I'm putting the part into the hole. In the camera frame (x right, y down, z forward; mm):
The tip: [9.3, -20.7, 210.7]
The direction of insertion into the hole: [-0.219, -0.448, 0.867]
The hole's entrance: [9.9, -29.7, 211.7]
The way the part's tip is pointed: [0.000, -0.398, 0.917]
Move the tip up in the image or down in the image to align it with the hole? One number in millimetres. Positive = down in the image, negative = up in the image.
-8
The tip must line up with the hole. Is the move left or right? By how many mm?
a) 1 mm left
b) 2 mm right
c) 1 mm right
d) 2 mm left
b
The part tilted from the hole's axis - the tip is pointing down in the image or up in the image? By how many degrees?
down, 3.9°
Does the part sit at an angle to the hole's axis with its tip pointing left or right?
right
